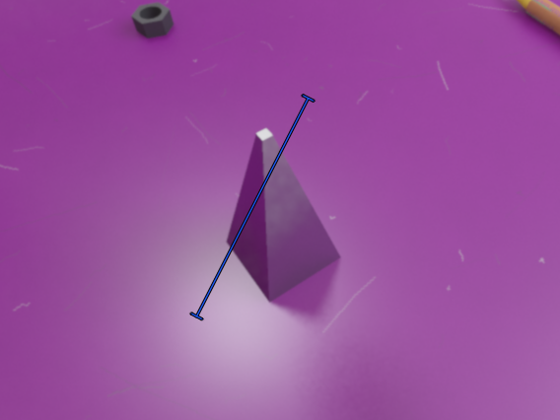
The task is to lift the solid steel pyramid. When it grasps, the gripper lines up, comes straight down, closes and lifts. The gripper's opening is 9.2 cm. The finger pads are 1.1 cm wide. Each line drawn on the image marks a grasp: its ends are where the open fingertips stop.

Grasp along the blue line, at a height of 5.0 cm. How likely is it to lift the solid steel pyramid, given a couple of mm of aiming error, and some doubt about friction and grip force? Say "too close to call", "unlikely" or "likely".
likely
